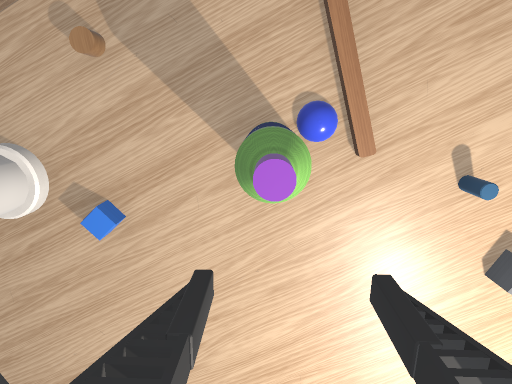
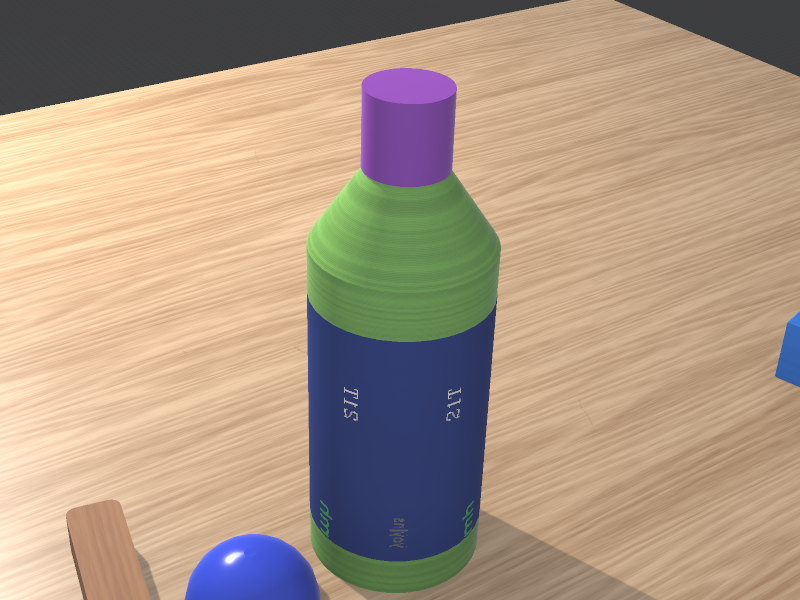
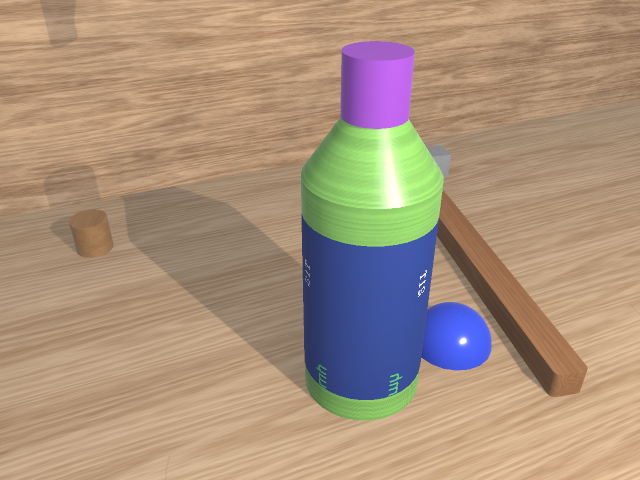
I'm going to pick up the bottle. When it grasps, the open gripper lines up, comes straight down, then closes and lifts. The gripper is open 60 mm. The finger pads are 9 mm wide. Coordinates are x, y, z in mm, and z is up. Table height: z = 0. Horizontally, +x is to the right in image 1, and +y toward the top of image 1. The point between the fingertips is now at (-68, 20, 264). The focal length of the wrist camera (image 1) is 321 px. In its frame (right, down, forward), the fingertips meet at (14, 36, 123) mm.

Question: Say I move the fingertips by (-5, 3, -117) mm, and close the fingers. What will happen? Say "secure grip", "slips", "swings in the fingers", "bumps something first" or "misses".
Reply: slips

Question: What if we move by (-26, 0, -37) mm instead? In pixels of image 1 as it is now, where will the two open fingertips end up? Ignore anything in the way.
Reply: (174, 243) and (294, 246)

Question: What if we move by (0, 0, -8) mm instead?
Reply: (216, 272) and (364, 276)

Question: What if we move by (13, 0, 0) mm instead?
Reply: (246, 283) and (404, 288)

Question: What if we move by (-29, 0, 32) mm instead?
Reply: (97, 339) and (303, 346)
